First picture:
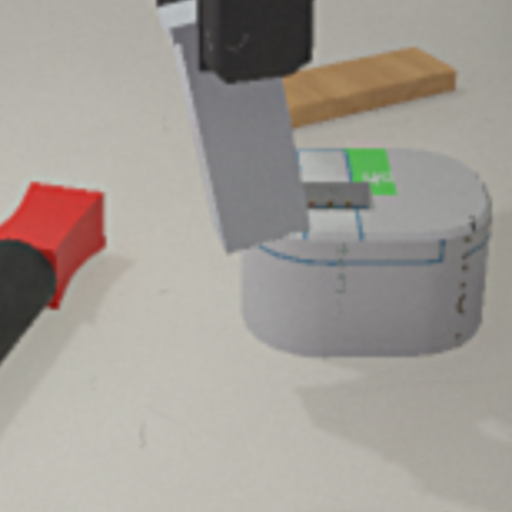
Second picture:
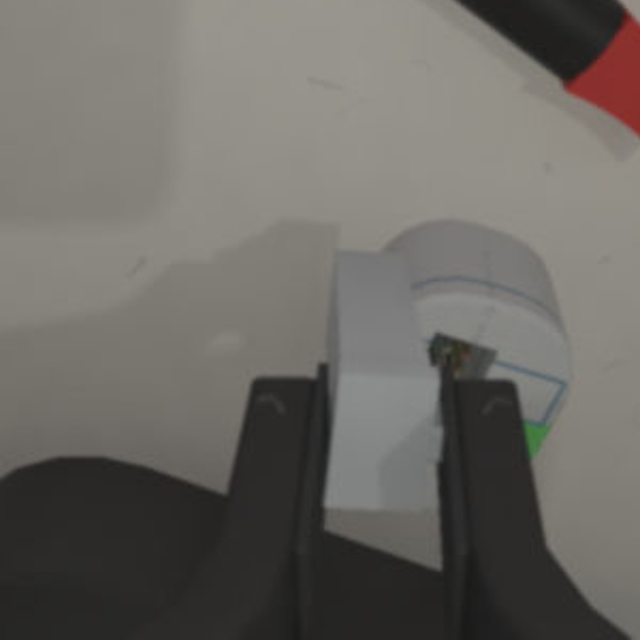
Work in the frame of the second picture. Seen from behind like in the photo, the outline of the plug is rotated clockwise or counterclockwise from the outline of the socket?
counterclockwise

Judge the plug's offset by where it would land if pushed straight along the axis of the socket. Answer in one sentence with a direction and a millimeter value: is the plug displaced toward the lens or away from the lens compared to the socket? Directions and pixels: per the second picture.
It is displaced 14.4 mm toward the lens.

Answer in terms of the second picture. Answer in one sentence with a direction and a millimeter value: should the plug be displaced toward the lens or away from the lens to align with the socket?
It should be displaced 14.4 mm away from the lens.

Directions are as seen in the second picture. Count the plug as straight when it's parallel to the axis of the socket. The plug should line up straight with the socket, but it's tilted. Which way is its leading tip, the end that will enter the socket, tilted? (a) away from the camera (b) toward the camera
a

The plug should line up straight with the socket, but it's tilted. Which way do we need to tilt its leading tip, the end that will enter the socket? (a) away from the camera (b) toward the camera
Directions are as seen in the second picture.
b

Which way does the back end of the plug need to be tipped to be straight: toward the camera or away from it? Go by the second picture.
The back end needs to be tipped away from the camera.

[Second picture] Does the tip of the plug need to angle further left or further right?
Further right

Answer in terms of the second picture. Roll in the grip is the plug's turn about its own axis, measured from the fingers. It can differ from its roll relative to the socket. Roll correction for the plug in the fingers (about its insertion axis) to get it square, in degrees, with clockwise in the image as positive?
-6°

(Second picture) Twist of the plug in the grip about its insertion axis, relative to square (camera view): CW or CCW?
CW

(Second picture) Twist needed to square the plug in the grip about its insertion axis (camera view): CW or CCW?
CCW

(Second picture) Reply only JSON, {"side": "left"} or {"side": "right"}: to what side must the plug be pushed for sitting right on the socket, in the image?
{"side": "right"}

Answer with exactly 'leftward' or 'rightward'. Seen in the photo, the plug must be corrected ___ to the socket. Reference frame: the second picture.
rightward
